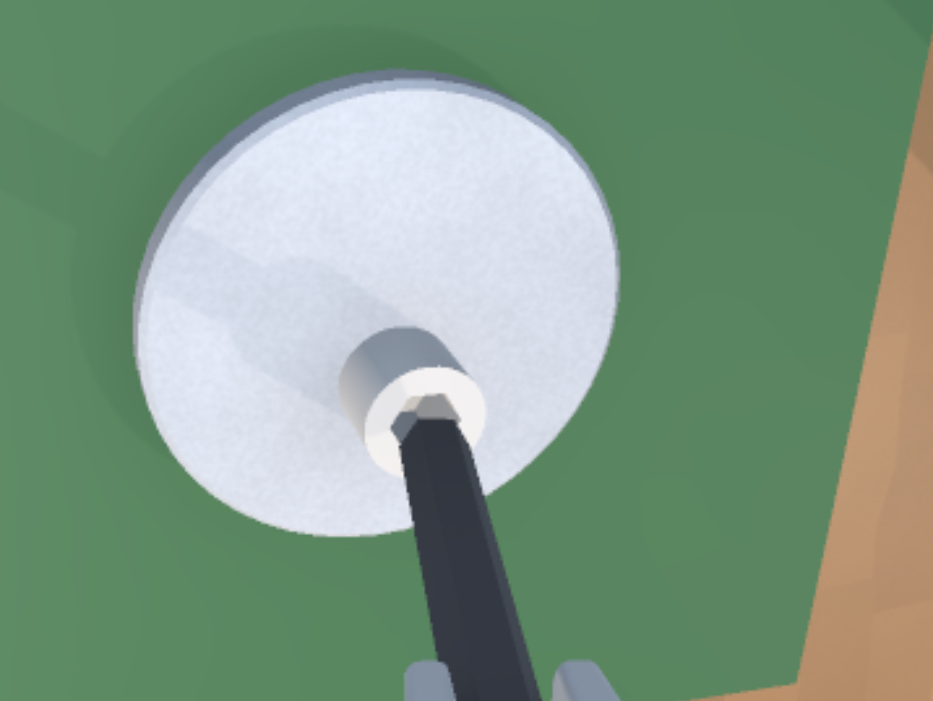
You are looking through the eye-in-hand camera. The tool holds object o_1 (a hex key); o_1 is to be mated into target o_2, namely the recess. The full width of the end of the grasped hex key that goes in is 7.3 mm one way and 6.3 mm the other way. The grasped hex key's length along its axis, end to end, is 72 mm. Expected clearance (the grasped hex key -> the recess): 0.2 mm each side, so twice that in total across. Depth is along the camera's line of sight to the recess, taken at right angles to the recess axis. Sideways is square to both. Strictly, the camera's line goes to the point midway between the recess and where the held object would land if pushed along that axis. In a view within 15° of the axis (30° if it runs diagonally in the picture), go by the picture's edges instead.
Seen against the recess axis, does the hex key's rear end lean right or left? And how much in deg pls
10° left
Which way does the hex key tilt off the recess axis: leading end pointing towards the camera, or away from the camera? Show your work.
Leading end at (434, 444)
30 mm back along its center line: (473, 613)
If it were straight, that would be at (556, 623)
The difference has a component of 45.8 px towards the camera
At about 9.03 px/mm, that's 45.8 / 9.03 = 5.1 mm
Its rear end leans asin(5.1 / 30) = 10° that way, so its leading end points away from the camera
Answer: Away
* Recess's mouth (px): (425, 423)
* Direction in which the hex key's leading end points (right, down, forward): [0.03, -0.37, 0.93]
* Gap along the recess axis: 3.2 mm
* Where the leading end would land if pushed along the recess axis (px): (423, 429)
